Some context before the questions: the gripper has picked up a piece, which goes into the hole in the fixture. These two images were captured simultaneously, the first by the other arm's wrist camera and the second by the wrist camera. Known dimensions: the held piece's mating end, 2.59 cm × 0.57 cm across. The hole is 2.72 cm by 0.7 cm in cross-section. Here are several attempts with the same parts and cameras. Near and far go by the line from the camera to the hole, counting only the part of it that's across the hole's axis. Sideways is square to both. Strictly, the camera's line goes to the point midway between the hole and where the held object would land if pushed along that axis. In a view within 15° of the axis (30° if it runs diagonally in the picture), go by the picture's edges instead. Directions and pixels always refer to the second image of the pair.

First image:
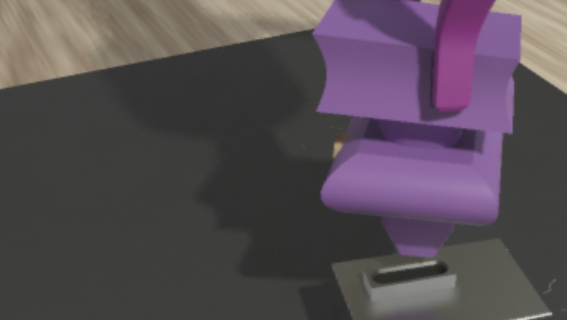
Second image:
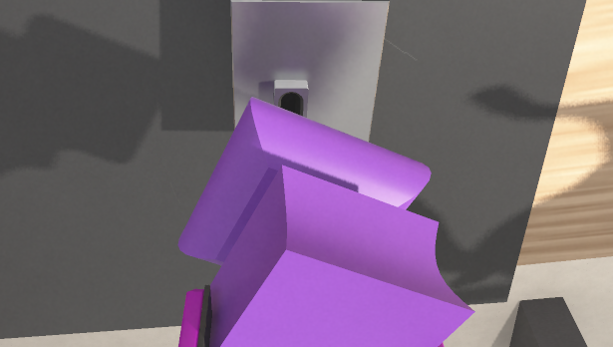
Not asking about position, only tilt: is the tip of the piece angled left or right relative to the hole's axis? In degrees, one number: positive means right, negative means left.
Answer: 0
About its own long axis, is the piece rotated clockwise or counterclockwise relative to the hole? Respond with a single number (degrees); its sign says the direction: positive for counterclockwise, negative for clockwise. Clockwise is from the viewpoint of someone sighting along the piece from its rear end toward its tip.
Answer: -24
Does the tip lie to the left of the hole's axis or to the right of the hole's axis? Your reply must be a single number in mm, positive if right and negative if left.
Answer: 0.3
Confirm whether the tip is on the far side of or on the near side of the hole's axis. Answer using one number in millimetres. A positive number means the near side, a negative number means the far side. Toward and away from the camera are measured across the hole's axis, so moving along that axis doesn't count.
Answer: 2.2
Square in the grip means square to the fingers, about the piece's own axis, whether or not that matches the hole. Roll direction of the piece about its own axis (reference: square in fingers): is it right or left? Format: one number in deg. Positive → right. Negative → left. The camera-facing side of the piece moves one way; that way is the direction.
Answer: 24

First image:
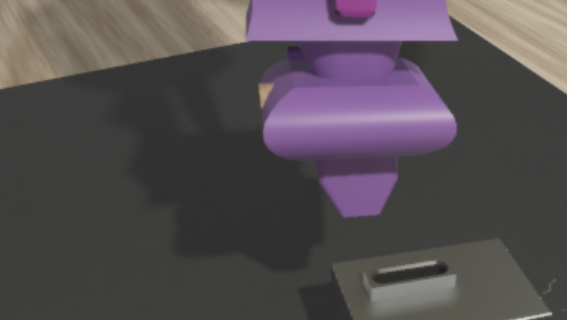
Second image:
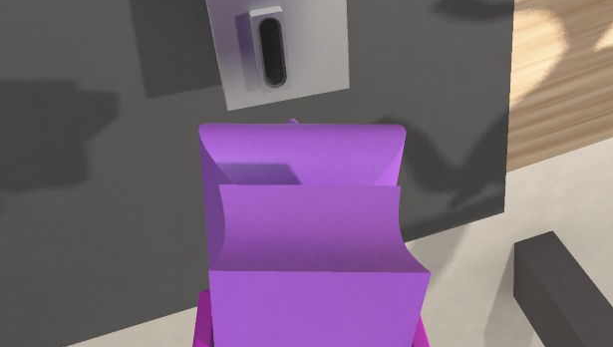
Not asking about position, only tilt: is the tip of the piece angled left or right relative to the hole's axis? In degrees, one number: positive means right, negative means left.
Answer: 9
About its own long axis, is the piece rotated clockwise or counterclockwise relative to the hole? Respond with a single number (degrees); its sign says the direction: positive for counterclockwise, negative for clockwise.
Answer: -7
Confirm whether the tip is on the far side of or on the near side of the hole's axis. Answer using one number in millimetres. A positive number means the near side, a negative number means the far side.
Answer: -17.6
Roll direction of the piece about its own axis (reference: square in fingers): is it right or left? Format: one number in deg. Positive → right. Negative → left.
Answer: 0
